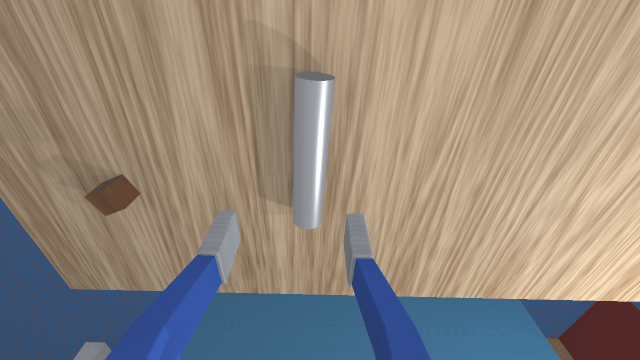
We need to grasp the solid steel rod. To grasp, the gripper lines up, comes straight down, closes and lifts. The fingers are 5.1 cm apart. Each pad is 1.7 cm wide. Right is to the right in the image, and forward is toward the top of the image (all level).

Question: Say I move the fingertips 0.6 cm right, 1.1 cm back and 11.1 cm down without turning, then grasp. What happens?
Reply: It's held firmly, and lifts cleanly.
